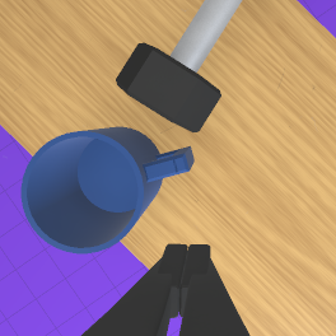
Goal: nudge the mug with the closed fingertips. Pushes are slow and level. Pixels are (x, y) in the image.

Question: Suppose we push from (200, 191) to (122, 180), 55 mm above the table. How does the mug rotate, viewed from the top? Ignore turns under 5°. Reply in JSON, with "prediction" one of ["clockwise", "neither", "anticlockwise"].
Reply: {"prediction": "neither"}
